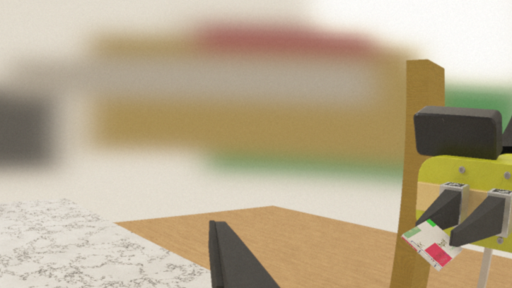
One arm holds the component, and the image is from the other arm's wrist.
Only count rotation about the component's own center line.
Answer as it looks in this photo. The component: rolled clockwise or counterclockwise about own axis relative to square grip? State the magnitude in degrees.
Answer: 29.5° clockwise
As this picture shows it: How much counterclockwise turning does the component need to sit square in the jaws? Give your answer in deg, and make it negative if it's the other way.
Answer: 29.5
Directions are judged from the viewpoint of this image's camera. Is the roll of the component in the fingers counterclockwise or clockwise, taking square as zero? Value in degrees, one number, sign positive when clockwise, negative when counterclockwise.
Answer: 29.5
